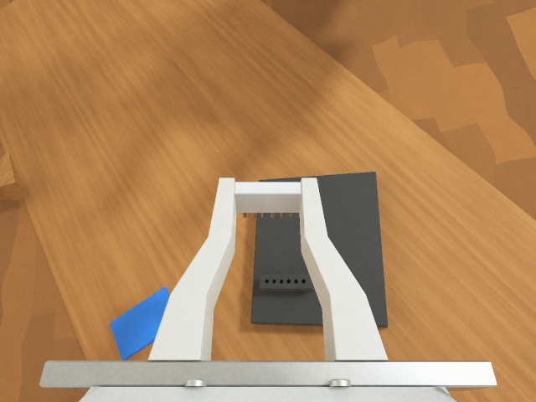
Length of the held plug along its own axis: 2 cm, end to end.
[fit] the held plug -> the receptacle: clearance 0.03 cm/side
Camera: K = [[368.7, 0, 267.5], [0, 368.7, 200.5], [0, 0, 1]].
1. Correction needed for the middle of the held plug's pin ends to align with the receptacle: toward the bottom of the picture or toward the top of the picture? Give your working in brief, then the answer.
Leading end at (268, 216), receptacle at (284, 281)
Gap along the axis ≈ 44.4 mm
Pushed straight in, it lands at (290, 247)
Its miss has a component of 33.3 px toward the top of the picture
Scale that way ≈ 2.09 px/mm
Offset = 33.3 / 2.09 = 15.9 mm
Final answer: down
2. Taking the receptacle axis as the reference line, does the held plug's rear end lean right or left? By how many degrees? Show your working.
Leading end at (268, 216)
20 mm back along its center line: (268, 187)
If it were straight, that would be at (252, 195)
The difference has a component of 14.5 px right
At about 2.98 px/mm, that's 14.5 / 2.98 = 4.9 mm
Its rear end leans asin(4.9 / 20) = 14° that way, so its leading end points left
Final answer: right, 14°
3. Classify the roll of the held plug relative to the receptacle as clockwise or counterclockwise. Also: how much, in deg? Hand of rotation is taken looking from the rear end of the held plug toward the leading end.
counterclockwise, 3°
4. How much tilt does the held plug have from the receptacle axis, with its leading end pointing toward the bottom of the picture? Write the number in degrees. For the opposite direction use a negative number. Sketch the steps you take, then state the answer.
Leading end at (268, 216)
20 mm back along its center line: (268, 187)
If it were straight, that would be at (252, 195)
The difference has a component of 6.9 px toward the top of the picture
At about 2.8 px/mm, that's 6.9 / 2.8 = 2.5 mm
Its rear end leans asin(2.5 / 20) = 7° that way, so its leading end points toward the bottom of the picture
Final answer: 7
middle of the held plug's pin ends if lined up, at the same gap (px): (259, 258)
